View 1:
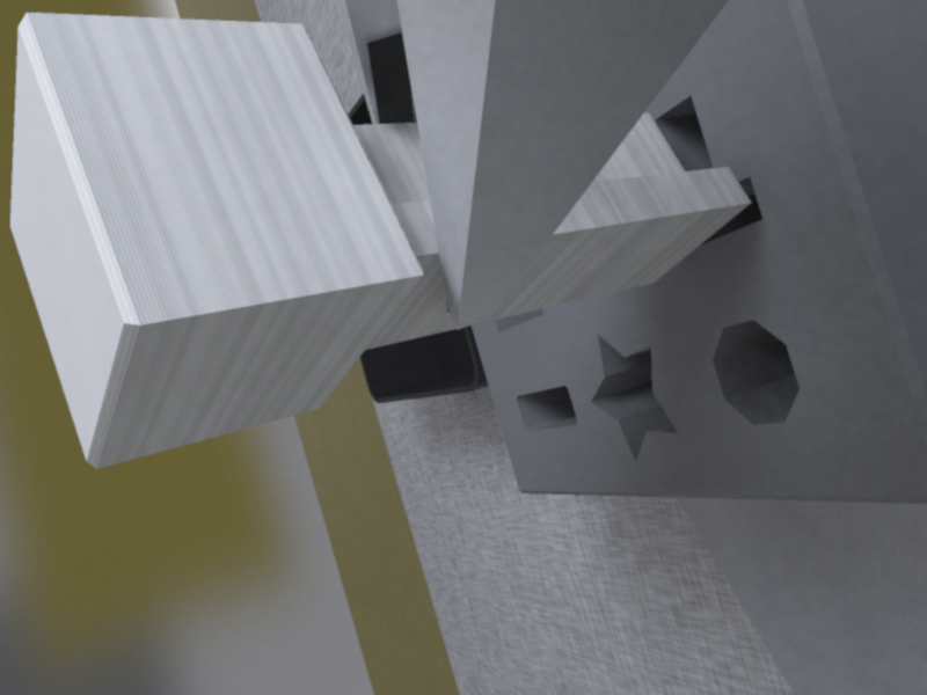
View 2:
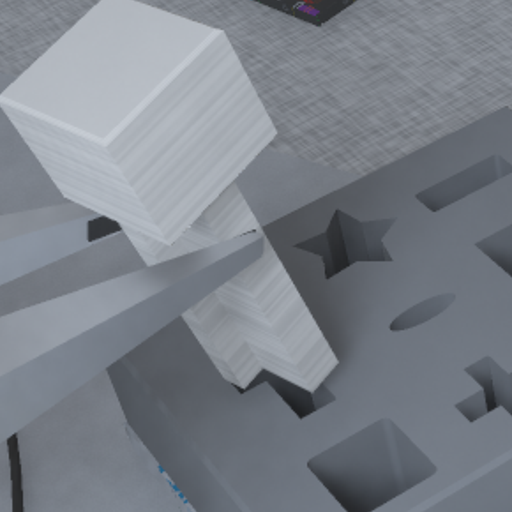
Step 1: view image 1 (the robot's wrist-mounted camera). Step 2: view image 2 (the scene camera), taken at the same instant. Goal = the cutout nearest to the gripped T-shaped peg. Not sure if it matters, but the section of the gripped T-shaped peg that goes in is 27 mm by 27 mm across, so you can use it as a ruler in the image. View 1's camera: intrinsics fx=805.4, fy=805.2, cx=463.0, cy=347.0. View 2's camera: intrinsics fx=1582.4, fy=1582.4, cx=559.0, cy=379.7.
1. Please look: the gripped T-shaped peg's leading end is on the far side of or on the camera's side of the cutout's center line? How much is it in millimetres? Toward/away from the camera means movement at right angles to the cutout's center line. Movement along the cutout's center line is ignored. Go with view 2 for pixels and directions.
far side, 1.7 mm
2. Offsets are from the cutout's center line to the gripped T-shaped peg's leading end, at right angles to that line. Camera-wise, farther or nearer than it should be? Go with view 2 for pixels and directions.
Farther
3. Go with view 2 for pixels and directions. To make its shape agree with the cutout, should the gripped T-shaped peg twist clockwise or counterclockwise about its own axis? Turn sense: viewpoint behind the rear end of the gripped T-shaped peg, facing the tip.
clockwise
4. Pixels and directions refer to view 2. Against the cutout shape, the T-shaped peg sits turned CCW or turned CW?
CCW
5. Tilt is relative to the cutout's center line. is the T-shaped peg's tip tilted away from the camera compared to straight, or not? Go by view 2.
yes
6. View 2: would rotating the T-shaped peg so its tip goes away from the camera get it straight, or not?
no
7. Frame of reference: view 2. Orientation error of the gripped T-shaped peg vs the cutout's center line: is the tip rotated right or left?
right
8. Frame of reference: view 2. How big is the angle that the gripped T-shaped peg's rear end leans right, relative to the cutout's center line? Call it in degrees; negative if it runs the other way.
-11
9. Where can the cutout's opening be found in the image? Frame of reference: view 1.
[692, 173]
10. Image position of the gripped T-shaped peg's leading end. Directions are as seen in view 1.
[667, 187]
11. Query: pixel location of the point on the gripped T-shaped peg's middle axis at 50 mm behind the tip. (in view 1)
[464, 212]
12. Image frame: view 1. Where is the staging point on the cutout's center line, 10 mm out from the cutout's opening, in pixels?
[652, 181]
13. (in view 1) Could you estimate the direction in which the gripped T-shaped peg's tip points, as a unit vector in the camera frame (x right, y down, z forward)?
[0.79, -0.20, 0.59]
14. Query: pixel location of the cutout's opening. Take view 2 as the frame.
[294, 381]
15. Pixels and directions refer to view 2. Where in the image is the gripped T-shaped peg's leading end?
[291, 361]
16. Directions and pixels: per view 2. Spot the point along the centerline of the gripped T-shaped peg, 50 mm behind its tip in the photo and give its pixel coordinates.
[217, 241]
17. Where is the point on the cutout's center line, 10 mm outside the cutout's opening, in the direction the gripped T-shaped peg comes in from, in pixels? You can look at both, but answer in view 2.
[286, 355]
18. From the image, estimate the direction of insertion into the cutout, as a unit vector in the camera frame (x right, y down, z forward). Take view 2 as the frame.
[0.08, 0.70, 0.71]
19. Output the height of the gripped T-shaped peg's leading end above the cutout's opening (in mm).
5.9 mm
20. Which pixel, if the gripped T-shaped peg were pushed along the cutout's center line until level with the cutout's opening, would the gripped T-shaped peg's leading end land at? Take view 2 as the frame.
[295, 376]
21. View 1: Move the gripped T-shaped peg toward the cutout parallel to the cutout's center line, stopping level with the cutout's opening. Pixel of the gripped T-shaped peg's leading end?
[690, 182]
